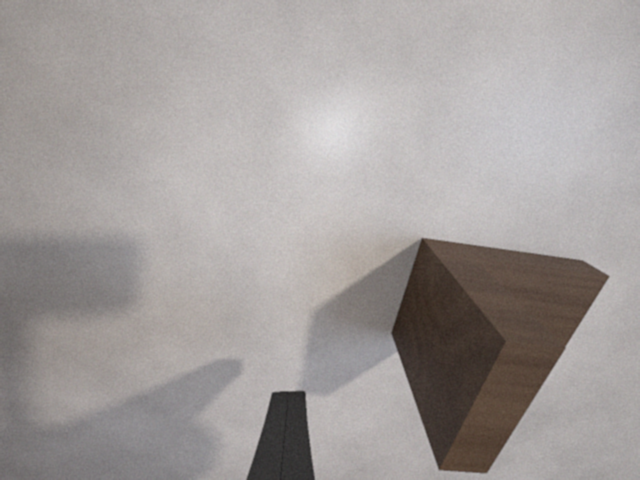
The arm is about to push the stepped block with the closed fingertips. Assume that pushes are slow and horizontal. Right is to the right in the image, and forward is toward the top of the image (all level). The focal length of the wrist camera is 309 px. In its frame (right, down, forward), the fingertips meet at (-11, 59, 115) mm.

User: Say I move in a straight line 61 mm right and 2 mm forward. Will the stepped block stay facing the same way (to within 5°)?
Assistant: No
